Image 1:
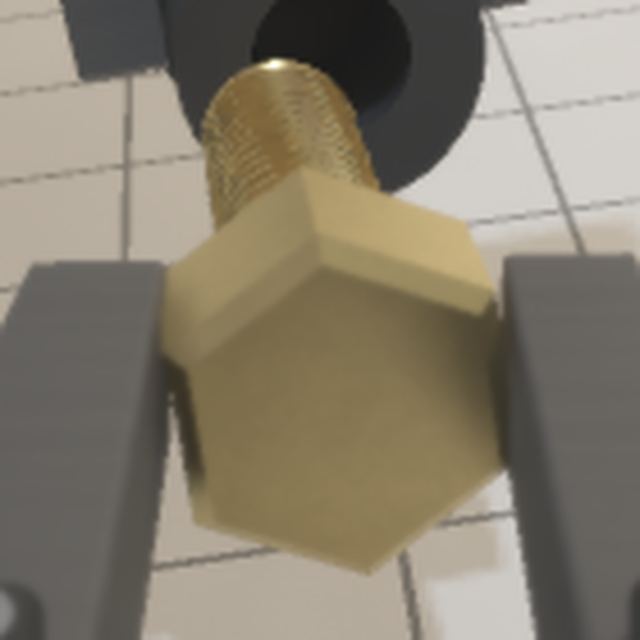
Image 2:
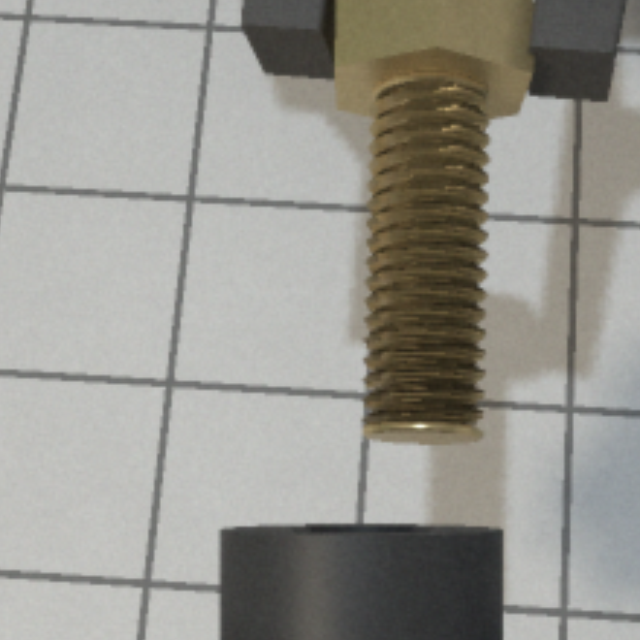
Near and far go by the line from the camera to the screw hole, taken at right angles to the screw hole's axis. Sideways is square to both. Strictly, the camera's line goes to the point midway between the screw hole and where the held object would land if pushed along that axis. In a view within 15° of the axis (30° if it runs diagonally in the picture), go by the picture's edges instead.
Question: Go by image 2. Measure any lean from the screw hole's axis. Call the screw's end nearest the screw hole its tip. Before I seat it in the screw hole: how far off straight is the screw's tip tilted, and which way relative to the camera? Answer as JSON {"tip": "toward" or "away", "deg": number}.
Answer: {"tip": "toward", "deg": 5}
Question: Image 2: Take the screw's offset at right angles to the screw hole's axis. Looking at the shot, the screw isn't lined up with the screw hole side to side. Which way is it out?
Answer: Right
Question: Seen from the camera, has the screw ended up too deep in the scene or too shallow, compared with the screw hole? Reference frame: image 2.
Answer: Too deep
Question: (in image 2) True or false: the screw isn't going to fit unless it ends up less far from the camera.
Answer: True
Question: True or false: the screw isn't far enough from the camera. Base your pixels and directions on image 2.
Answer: False
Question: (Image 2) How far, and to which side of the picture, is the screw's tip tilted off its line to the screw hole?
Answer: 2° to the left
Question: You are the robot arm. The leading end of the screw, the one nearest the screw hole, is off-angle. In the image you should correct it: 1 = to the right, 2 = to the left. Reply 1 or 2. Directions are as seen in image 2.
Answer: 1
